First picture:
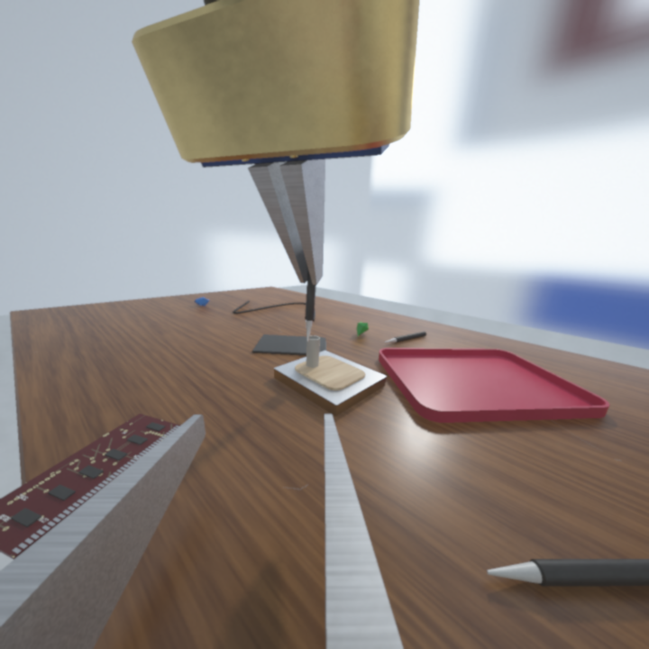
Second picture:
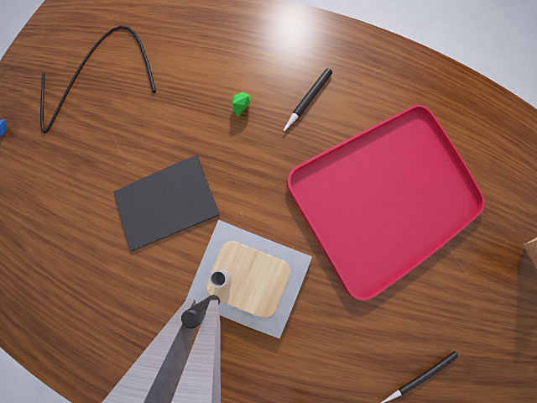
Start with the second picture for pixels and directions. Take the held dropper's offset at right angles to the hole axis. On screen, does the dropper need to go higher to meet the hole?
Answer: Yes
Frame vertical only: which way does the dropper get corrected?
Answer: Toward the top
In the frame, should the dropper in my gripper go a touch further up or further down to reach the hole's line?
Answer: up
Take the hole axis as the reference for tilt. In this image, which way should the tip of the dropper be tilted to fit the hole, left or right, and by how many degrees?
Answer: Right, 1.7 degrees
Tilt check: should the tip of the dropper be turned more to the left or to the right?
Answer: right
